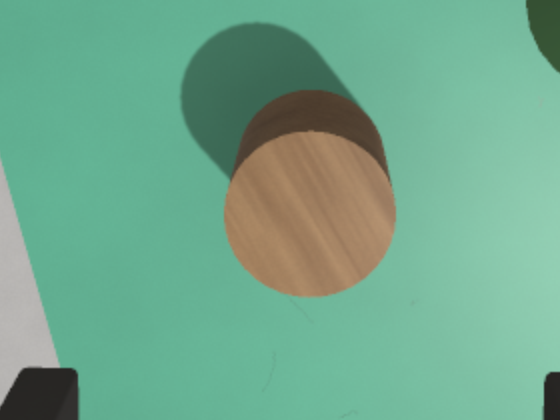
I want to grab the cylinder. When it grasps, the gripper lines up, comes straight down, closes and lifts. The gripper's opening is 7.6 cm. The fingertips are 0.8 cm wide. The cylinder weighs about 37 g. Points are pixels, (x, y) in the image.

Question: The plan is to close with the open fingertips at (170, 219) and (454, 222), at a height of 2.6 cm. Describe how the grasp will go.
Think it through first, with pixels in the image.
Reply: Way in: clear.
The fingers overlap it by 1.7 cm from their tips.
Width at the pads: 4.1 cm
Once gripped, the pads press on it about 10° from head-on.
Weight: about 37 g
Center of mass: (310, 186), 0.8 cm horizontally from the middle of where it's gripped
The pads can hold that.
Answer: It's held firmly, and lifts cleanly.
